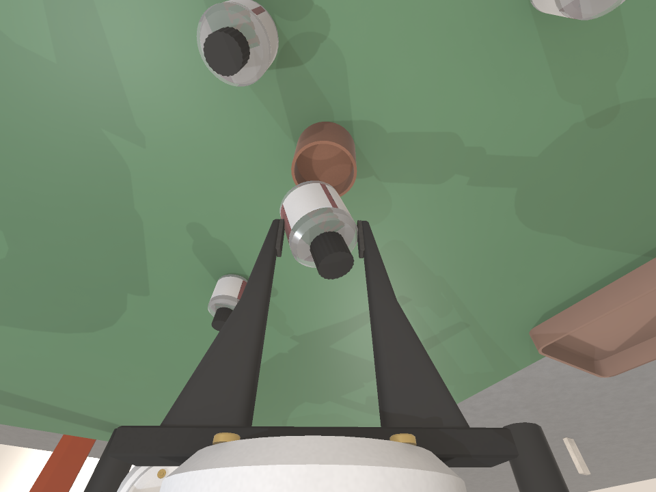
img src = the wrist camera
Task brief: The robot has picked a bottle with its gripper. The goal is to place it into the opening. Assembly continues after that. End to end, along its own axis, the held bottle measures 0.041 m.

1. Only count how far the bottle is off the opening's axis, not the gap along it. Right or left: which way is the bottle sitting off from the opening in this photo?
left
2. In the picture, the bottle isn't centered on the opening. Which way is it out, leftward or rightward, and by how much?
Leftward, 5 mm
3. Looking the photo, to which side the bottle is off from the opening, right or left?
Left
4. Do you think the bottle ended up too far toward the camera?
No
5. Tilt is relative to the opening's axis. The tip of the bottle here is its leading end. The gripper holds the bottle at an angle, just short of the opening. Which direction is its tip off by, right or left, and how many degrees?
Left, 18 degrees
